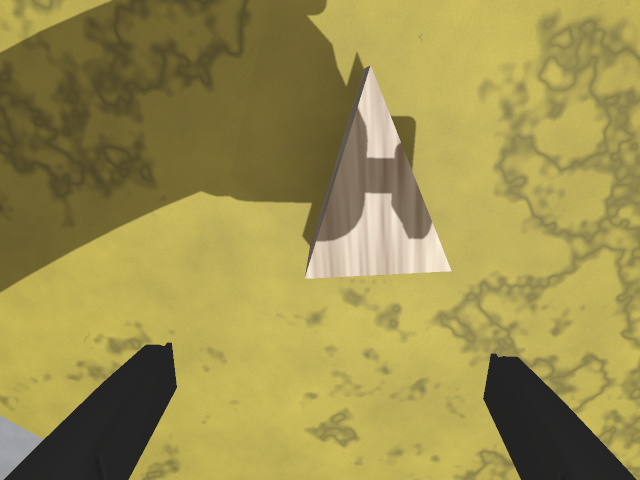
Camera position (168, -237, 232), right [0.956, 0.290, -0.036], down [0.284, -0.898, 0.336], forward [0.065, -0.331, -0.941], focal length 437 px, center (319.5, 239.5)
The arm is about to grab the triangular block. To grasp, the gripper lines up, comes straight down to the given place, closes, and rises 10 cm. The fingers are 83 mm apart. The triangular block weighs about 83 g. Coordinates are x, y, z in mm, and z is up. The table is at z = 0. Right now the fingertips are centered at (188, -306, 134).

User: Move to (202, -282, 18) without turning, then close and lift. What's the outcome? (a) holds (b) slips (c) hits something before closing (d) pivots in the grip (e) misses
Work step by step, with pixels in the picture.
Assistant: Open fingertips: (292, 194) and (459, 198)
Their height above the table: 18 mm
Way in: clear.
The fingers overlap it by 26 mm from their tips.
Width at the pads: 49 mm
Once gripped, the pads press on it about 20° from head-on.
Weight: about 83 g
Center of mass: (371, 200), 1 mm horizontally from the middle of where it's gripped
The pads can hold that.
Answer: a

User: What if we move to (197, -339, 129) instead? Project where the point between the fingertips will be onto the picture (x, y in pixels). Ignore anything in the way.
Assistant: (325, 454)

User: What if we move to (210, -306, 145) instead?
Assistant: (415, 421)
